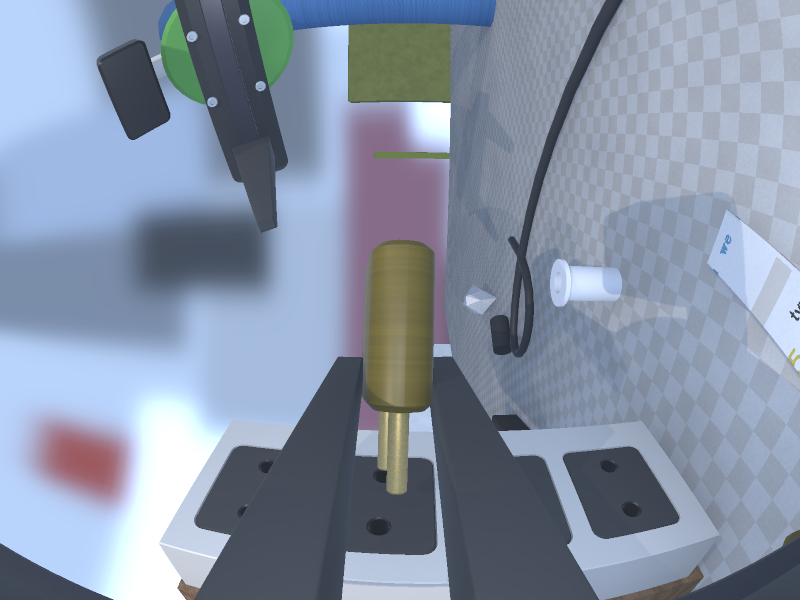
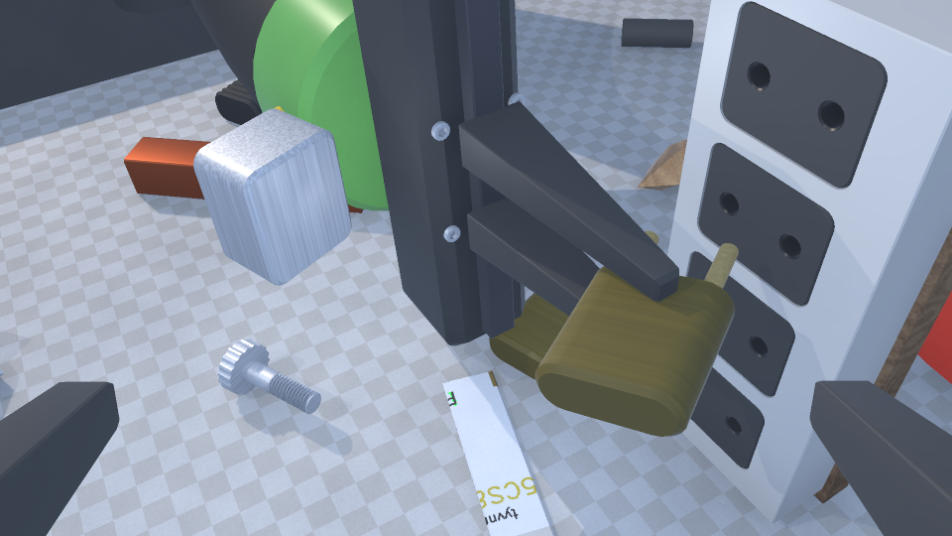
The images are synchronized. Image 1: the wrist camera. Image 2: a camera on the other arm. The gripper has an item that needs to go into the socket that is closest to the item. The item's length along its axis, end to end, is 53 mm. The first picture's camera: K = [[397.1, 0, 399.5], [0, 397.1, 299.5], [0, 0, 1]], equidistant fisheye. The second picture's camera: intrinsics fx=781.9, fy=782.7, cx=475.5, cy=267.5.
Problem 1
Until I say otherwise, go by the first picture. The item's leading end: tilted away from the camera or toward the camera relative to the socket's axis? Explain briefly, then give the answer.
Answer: If it were straight, the item would be seen about 44° from end-on
It's seen about 73° from end-on
Its back end leans 73 - 44 = 29° away from the camera, so its leading end points toward the camera
=> Toward
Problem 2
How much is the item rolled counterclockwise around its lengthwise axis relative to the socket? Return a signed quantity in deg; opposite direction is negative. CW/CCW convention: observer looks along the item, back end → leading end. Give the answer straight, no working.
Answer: 10
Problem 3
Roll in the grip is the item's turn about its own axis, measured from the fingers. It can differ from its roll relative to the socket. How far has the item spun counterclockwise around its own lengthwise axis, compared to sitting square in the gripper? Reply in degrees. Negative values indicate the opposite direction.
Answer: 8
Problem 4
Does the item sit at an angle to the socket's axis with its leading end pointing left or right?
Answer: Left
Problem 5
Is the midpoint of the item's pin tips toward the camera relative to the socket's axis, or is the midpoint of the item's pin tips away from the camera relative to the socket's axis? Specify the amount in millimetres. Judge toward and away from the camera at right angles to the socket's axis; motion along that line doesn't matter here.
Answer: Toward, 6.9 mm
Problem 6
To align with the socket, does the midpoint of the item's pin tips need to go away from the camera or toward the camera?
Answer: Away
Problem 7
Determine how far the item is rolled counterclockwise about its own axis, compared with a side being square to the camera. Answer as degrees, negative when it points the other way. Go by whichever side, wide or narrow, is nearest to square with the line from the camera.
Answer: 8
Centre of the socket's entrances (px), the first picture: (381, 499)
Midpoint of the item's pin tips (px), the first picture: (390, 479)
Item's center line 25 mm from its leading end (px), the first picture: (393, 375)
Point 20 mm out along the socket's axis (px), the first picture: (379, 445)
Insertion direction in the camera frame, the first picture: [0.00, 0.94, 0.34]
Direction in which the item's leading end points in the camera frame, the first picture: [-0.03, 0.99, -0.16]
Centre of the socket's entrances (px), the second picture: (758, 224)
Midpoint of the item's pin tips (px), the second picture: (689, 242)
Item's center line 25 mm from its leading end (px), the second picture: (653, 311)
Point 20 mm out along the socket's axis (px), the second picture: (695, 257)
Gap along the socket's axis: 15.0 mm
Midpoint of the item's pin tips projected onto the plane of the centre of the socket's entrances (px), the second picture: (735, 219)
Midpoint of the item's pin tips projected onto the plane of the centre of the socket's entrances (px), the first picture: (391, 518)
